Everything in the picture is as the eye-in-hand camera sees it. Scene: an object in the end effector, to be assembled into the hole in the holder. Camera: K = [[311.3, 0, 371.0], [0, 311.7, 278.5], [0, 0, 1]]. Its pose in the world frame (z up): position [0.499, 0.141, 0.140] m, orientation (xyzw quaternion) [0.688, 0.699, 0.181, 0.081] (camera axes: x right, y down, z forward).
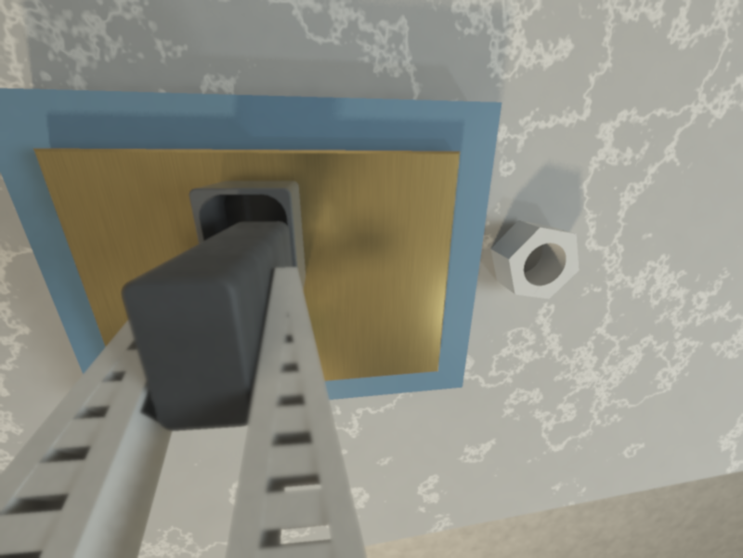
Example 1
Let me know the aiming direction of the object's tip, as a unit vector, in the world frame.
[0.03, 0.05, -1.00]

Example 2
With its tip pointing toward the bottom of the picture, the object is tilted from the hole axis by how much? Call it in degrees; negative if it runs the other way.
1.8

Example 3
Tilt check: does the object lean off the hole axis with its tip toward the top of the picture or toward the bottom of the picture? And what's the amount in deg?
Down, 1.8 degrees

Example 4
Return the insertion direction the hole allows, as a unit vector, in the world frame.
[0.00, 0.00, -1.00]

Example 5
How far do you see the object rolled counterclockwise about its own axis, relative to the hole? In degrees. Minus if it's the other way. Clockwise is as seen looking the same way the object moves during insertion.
0.0

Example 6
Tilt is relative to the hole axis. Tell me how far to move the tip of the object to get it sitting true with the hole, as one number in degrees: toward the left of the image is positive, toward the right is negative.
2.8°

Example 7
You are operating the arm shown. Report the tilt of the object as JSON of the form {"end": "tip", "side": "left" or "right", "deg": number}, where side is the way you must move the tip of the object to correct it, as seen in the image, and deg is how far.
{"end": "tip", "side": "left", "deg": 2.8}

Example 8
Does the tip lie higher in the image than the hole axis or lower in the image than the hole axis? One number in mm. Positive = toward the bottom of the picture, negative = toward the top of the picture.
3

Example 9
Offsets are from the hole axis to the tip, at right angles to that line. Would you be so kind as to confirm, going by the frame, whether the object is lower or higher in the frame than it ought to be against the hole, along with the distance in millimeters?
Lower, 3 mm

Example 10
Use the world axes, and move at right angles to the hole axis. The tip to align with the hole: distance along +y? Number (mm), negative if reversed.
-4

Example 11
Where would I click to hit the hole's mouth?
(249, 255)

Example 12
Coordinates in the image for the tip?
(266, 266)

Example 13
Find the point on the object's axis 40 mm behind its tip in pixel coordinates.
(207, 343)

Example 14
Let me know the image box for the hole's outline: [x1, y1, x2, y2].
[200, 194, 293, 309]

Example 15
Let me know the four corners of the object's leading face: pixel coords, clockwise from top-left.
(235, 223), (286, 223), (294, 304), (247, 306)

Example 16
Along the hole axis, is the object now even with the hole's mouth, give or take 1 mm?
Yes

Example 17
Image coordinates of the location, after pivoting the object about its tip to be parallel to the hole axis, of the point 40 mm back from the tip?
(221, 349)

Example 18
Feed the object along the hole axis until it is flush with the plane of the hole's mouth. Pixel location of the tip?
(266, 265)

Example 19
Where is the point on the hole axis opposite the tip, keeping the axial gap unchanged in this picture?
(248, 256)
